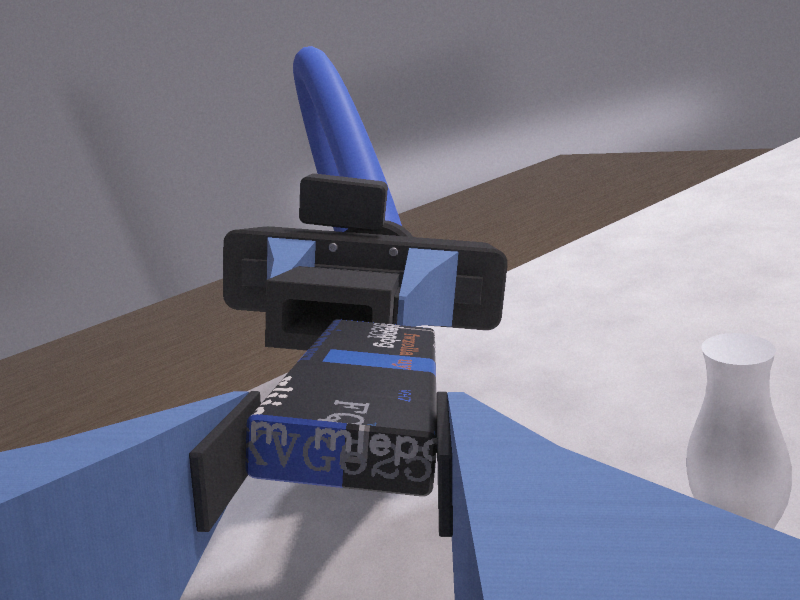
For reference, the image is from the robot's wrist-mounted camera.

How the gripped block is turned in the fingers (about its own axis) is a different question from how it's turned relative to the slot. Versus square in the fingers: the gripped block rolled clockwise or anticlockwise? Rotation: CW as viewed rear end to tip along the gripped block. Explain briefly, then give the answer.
Across its tip, its midline runs from [333, 336] to [431, 346]
Square in the fingers, that would run from [333, 341] to [431, 341]
So it's rolled about 6° clockwise
=> Clockwise

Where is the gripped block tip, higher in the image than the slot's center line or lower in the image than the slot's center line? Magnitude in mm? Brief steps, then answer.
Tip at [382, 341], slot at [326, 319]
Gap along the axis ≈ 26.4 mm
Pushed straight in, it lands at [389, 323]
Its miss has a component of 3.3 px toward the bottom of the picture
Scale that way ≈ 2.58 px/mm
Offset = 3.3 / 2.58 = 1.3 mm
=> 1.3 mm lower

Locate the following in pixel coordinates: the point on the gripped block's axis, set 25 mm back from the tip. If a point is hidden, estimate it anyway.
[373, 364]

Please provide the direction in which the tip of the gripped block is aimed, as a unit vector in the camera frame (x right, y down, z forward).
[0.06, -0.18, 0.98]
